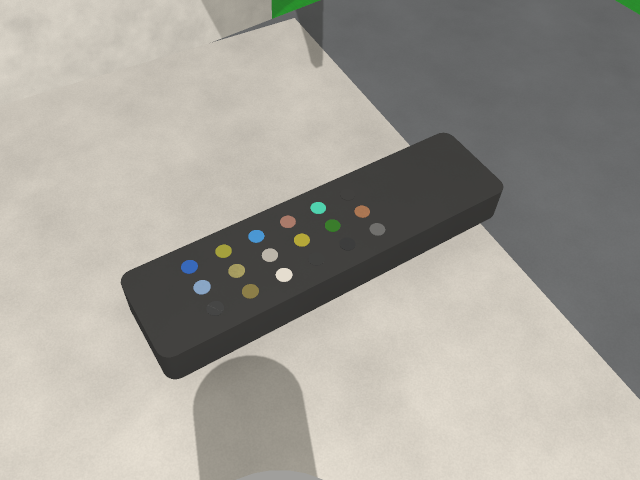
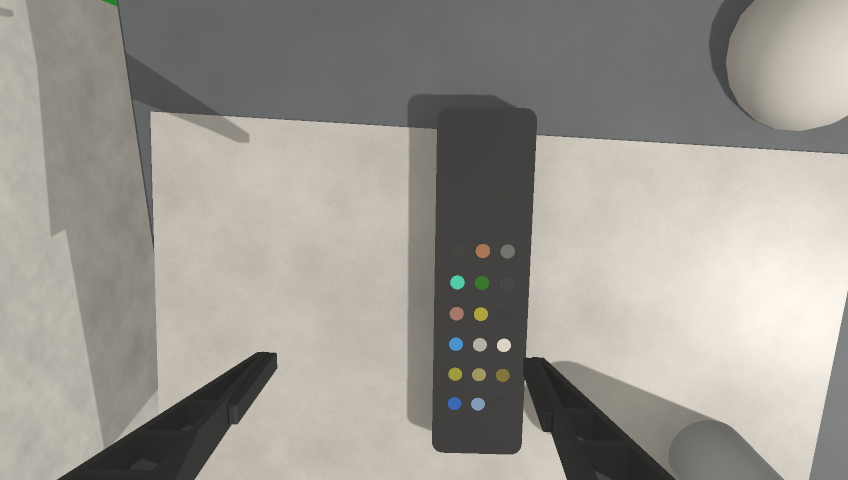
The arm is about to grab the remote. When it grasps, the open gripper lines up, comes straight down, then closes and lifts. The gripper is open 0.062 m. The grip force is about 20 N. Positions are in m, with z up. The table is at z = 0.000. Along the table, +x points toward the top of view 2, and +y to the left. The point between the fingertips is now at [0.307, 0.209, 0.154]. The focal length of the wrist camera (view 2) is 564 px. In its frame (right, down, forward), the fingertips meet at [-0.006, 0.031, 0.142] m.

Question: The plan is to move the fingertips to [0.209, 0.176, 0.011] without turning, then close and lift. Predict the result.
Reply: It's held firmly, and lifts cleanly.
